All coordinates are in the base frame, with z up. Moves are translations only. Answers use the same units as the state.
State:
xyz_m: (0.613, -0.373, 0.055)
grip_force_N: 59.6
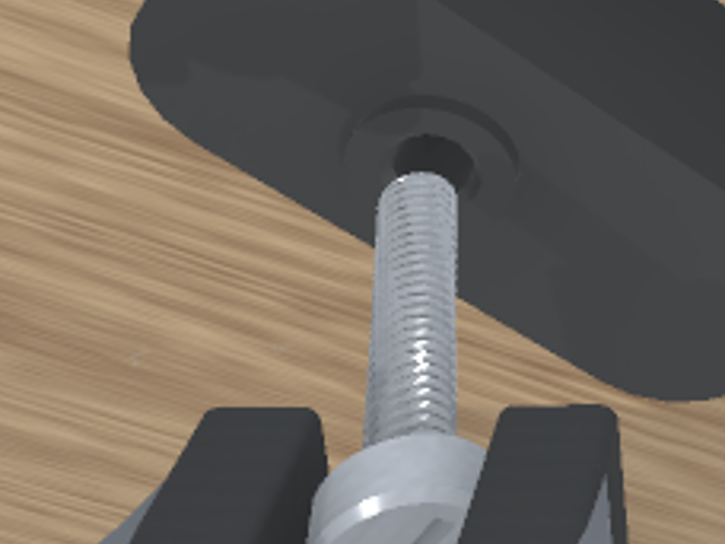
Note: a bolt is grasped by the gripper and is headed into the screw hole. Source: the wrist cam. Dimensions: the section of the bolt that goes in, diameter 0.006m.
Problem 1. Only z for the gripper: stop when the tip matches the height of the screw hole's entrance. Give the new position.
(0.613, -0.373, 0.047)
